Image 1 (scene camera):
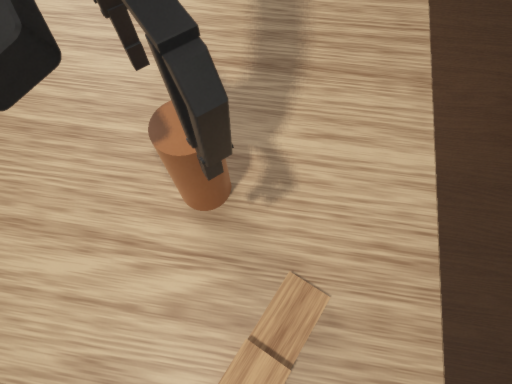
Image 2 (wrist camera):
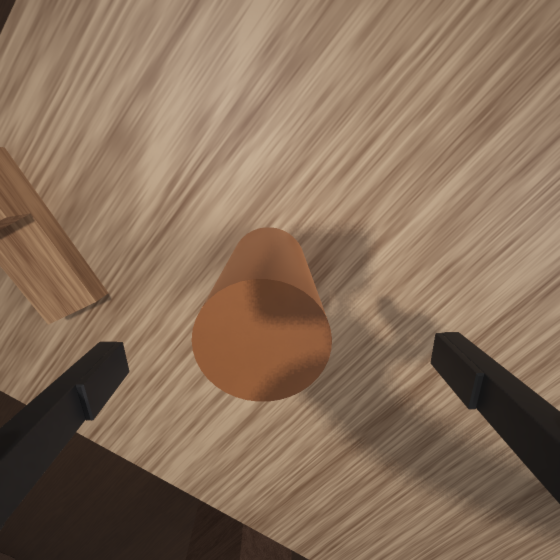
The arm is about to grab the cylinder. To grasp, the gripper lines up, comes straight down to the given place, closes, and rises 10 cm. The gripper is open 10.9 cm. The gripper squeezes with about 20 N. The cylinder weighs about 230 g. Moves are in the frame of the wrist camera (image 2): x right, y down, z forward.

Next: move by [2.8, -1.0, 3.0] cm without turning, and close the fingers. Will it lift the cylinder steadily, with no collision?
No

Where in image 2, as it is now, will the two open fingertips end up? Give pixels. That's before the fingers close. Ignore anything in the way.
[221, 316] and [458, 310]

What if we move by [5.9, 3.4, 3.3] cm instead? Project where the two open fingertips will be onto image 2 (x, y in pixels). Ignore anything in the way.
[289, 411] and [521, 404]

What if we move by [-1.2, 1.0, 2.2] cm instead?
[126, 366] and [379, 358]
